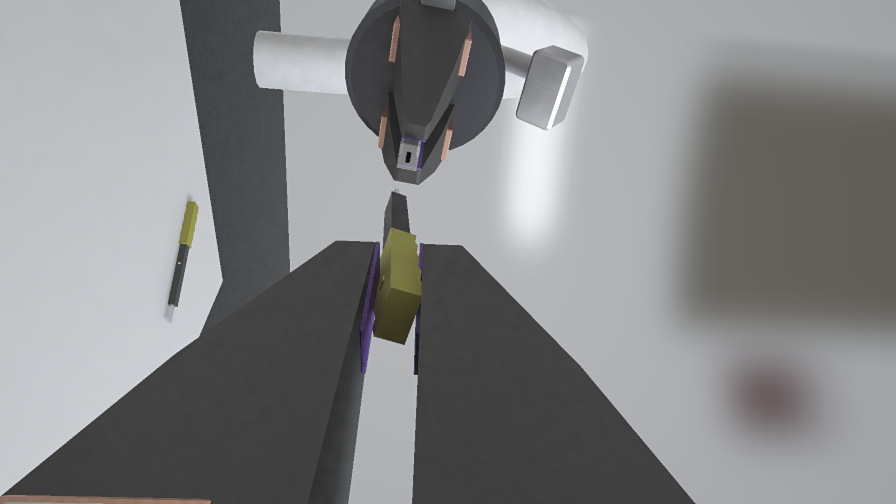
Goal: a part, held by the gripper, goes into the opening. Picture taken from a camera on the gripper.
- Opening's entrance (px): (408, 157)
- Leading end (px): (395, 195)
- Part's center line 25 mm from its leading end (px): (395, 216)
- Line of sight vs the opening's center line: 22.7°
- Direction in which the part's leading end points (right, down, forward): [-0.10, -0.32, 0.94]
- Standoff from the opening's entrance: 42.9 mm
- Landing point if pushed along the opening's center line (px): (406, 144)
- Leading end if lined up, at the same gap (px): (397, 209)
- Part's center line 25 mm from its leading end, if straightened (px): (386, 236)
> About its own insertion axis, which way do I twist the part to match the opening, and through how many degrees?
Counterclockwise, through 9.5 degrees.
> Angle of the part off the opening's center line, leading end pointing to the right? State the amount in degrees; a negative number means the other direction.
-3.1
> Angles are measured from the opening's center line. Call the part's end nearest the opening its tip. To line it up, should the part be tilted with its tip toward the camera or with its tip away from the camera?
Tilt it 14.4° with its tip toward the camera.
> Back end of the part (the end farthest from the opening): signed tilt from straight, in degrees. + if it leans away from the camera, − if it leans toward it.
-14.4°
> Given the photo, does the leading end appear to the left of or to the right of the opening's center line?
Left
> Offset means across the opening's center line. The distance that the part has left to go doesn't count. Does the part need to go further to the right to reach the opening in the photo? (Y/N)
Y
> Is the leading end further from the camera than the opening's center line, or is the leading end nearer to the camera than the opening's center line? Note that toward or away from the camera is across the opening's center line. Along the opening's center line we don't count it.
Nearer
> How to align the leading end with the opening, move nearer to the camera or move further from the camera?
Further
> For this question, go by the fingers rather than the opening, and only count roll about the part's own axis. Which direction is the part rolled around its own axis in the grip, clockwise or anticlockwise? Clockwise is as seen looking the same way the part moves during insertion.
Clockwise
